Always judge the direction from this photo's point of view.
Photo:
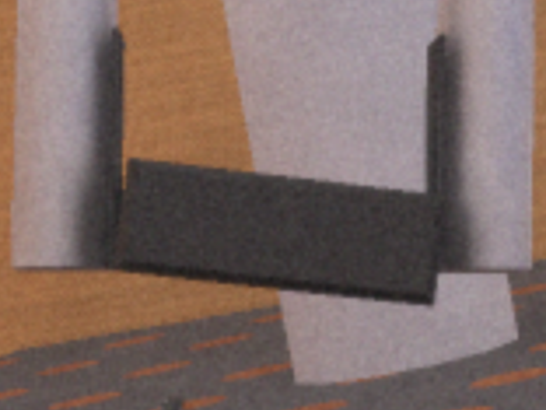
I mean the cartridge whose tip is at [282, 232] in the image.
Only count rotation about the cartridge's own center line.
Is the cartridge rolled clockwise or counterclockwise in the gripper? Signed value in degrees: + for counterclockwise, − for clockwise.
-6.4

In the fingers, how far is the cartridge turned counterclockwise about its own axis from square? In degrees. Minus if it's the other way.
-6.4
